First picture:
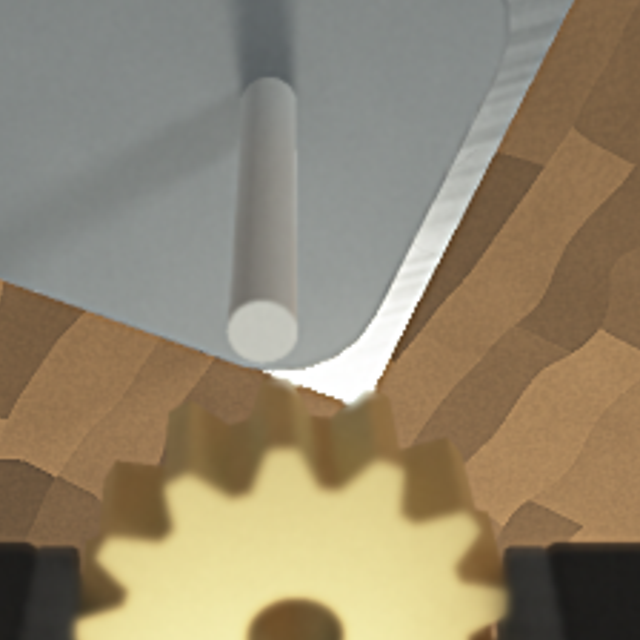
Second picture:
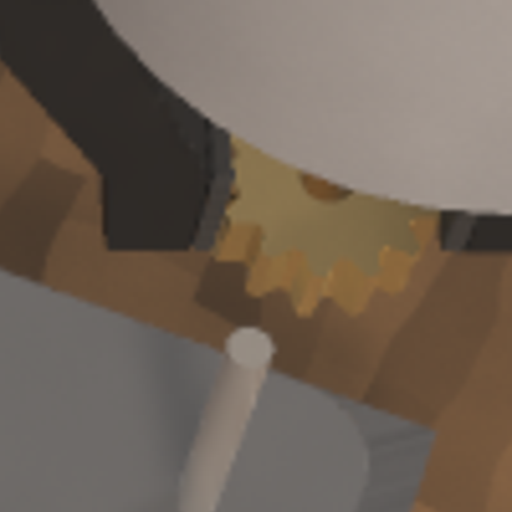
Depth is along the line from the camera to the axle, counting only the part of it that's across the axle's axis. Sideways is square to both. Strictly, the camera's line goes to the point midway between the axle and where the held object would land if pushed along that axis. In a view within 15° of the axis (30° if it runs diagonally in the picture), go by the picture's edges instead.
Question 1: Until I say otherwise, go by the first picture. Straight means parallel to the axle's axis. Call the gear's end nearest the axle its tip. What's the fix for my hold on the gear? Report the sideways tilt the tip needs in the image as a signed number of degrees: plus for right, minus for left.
2°

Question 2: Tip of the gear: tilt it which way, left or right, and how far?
2° to the right

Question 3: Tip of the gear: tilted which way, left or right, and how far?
2° to the left

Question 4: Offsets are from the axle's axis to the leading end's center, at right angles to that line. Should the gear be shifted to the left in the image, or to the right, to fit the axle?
It should be shifted to the left.

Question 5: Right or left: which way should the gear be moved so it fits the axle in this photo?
left

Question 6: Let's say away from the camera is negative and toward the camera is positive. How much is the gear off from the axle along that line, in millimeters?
+1.1 mm

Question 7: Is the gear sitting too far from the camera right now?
No

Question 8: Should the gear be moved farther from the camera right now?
Yes

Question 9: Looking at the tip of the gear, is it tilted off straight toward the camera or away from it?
Away

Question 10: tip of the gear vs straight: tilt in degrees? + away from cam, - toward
+3°

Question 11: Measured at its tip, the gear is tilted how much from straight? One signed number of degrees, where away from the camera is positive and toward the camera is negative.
+3°
